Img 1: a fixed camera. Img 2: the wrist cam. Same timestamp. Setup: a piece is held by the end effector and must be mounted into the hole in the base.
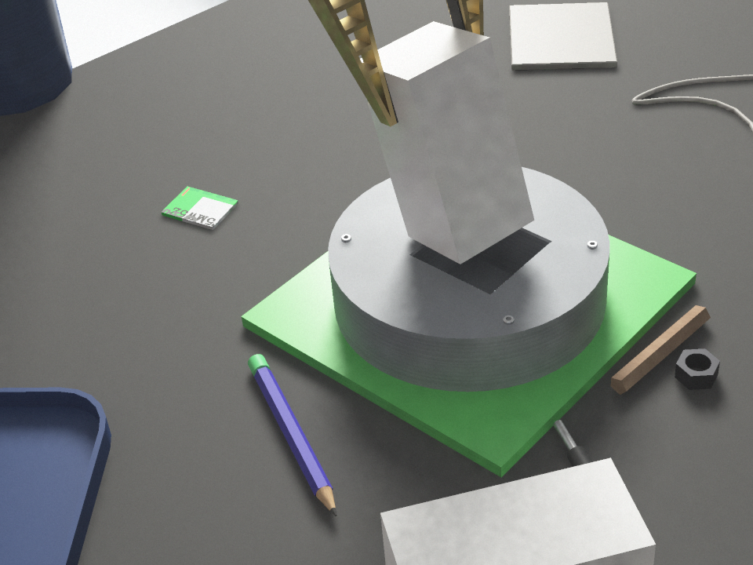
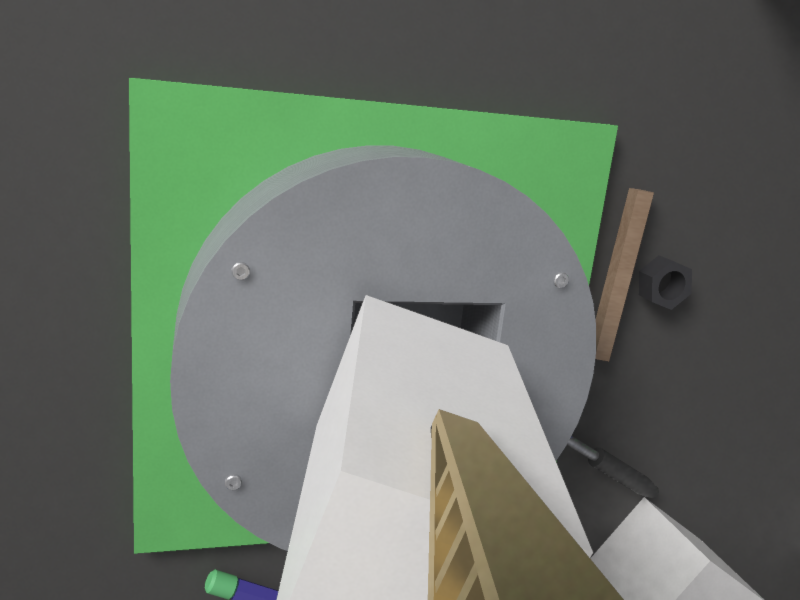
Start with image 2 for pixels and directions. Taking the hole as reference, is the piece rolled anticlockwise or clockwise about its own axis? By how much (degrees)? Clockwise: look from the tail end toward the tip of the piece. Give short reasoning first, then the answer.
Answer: Across its tip, its midline runs from [340, 362] to [479, 409]
Matched to the hole, that would run from [336, 379] to [484, 392]
So it's rolled about 15° clockwise
=> clockwise, 15°
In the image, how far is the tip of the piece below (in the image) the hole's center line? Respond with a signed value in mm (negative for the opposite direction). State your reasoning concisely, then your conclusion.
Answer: Tip at [410, 386], hole at [423, 376]
Gap along the axis ≈ 7.8 mm
Pushed straight in, it lands at [403, 374]
Its miss has a component of 3.7 px toward the top of the picture
Scale that way ≈ 3.2 px/mm
Offset = 3.7 / 3.2 = 1.2 mm
=> -1.2
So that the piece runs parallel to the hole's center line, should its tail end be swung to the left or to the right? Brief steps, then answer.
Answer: Tip at [410, 386]
50 mm back along its center line: [415, 487]
If it were straight, that would be at [475, 484]
The difference has a component of 58.8 px to the left
At about 4.62 px/mm, that's 58.8 / 4.62 = 12.7 mm
Its tail end leans asin(12.7 / 50) = 15° that way, so its tip points to the right
=> right
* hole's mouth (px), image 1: [480, 248]
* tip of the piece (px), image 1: [470, 228]
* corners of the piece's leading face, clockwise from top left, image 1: [408, 236], [479, 195], [534, 220], [460, 264]
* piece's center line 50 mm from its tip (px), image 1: [442, 128]
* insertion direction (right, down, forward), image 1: [0.07, 0.76, 0.65]
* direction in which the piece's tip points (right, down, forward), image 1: [0.27, 0.82, 0.50]
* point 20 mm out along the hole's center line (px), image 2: [445, 406]
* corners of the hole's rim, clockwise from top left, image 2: [356, 303], [502, 306], [482, 440], [343, 446]
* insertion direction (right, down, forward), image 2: [-0.26, -0.30, 0.92]
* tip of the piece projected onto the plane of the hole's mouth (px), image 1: [470, 242]
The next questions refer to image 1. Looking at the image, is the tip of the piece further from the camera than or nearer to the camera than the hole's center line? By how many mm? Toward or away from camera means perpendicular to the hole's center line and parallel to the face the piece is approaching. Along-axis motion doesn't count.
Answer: further, 4.2 mm
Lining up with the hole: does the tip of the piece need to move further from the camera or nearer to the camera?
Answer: nearer
